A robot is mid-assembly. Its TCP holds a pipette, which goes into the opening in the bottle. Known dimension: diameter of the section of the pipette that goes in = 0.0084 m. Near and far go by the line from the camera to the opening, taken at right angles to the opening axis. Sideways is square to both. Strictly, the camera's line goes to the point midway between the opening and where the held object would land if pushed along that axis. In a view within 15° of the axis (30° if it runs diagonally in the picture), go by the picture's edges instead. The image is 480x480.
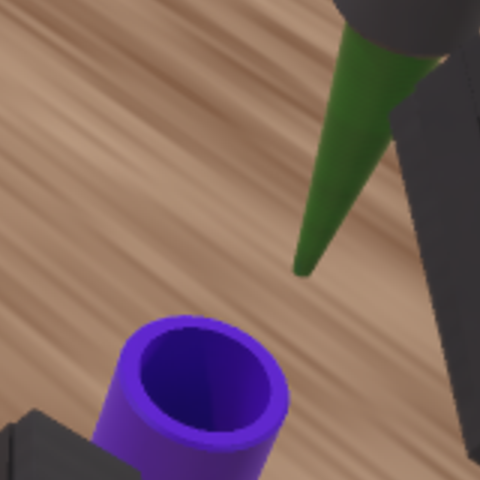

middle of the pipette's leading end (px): (301, 271)
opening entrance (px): (205, 378)
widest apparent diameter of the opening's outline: 137 px
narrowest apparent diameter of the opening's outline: 99 px
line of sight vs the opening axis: 43 degrees
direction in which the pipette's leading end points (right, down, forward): [-0.20, 0.76, 0.62]
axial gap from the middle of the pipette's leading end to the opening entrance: 12.8 mm
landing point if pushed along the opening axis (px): (261, 369)
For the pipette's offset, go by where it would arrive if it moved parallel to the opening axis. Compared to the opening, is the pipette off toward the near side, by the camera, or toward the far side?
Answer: Toward the far side, 3.6 mm.
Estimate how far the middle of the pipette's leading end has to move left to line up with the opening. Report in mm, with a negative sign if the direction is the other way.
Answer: 4.2
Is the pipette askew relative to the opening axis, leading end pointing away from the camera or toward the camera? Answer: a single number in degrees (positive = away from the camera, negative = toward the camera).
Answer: -6
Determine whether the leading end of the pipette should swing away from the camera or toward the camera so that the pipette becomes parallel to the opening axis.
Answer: away
